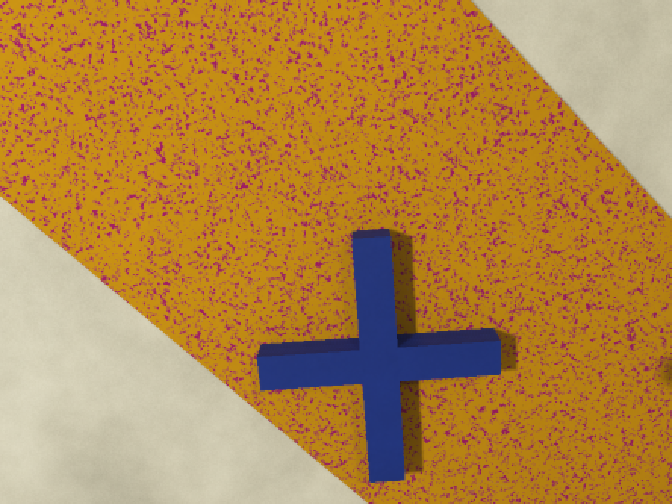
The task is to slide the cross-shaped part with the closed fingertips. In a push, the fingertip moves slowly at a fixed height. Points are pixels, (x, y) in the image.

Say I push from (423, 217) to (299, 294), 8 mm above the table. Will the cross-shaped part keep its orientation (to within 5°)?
No.
